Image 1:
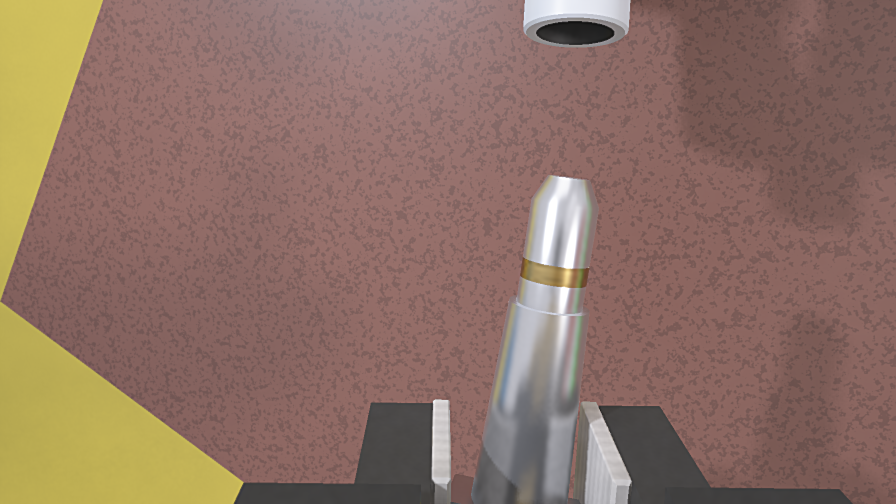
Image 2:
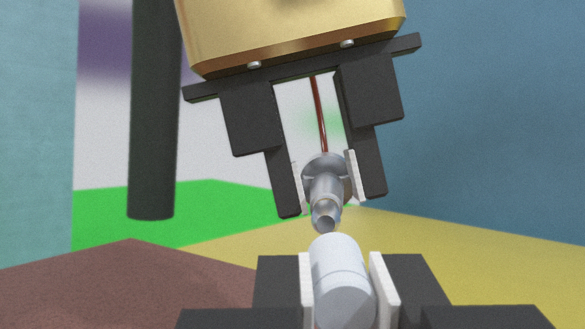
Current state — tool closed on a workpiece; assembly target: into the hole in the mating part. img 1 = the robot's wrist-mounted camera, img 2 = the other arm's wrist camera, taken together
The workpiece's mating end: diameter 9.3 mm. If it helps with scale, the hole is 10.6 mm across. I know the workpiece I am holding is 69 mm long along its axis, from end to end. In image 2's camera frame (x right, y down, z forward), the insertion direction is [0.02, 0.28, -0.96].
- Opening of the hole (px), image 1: (574, 33)
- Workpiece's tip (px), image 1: (569, 177)
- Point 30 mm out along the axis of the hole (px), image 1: (561, 253)
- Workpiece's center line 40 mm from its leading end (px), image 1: (526, 452)
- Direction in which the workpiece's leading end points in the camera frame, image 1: [0.13, -0.98, -0.15]
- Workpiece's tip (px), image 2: (325, 224)
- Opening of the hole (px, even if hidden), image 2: (333, 256)
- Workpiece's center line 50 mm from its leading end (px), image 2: (326, 187)
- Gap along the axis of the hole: 19.6 mm
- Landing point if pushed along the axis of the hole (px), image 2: (332, 255)
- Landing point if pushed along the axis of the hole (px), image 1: (577, 33)
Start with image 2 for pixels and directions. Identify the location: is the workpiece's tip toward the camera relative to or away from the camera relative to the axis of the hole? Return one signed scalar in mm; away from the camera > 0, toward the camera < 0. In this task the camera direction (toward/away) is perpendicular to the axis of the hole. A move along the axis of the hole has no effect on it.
-0.1
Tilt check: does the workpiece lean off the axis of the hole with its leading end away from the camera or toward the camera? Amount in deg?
Toward, 8.1 degrees
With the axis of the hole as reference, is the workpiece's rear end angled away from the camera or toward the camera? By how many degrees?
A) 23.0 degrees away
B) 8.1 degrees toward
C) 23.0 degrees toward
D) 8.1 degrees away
D
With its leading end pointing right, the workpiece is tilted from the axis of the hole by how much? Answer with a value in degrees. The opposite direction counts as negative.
-4.1
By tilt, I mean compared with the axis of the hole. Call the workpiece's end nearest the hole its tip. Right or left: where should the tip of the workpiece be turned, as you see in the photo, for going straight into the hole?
right
